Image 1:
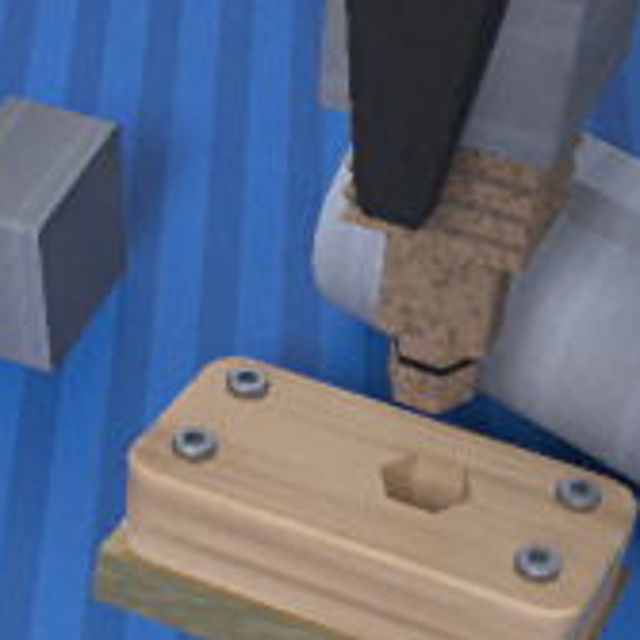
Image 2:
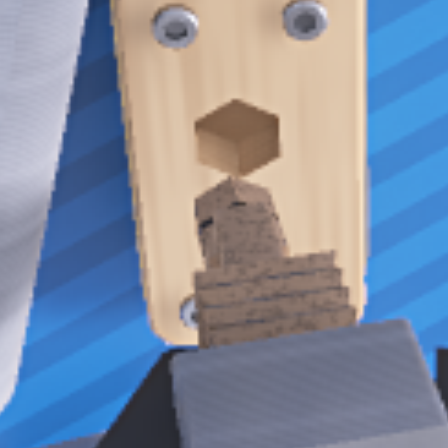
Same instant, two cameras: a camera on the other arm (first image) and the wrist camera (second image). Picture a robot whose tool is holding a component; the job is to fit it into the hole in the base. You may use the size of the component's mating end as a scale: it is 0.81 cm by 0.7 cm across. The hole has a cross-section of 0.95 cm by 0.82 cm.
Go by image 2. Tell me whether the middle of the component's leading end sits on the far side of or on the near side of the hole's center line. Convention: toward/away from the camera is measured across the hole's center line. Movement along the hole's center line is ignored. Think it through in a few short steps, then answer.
Image 2: tip at [232, 210], hole at [237, 139]
Image 1: tip at [429, 385], hole at [426, 482]
Let g be the gap along the axis, d the offset away from image 2's camera, and s the offset to the right in image 2
s ≈ -1.1 mm
In image 2 it looks 6.5 mm out along the axis: 0.55 g + 0.83 d + 0.01 s = 6.5
In image 1 it looks 8.4 mm out along the axis: 0.82 g + 0.13 d - 0.56 s = 8.4
Solving: g = 9.2 mm, d = 1.7 mm
So: Far side

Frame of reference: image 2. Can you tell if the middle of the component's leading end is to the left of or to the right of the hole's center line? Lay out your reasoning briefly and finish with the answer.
Tip at [232, 210], hole at [237, 139]
Gap along the axis ≈ 9.2 mm
Pushed straight in, it lands at [227, 155]
Its miss has a component of 11.5 px left
Scale that way ≈ 10.29 px/mm
Offset = 11.5 / 10.29 = 1.1 mm
So: Left

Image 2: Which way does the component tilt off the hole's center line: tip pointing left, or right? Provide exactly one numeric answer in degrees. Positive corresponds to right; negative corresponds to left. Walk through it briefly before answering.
Tip at [232, 210]
30 mm back along its center line: [296, 427]
If it were straight, that would be at [250, 431]
The difference has a component of 46.1 px right
At about 12.61 px/mm, that's 46.1 / 12.61 = 3.7 mm
Its tail end leans asin(3.7 / 30) = 7° that way, so its tip points left
So: -7
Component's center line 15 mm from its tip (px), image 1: [451, 241]
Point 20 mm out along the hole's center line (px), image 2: [249, 265]
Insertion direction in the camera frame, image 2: [-0.12, -0.62, 0.78]
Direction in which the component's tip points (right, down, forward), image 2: [-0.24, -0.60, 0.76]
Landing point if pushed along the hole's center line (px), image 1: [413, 470]
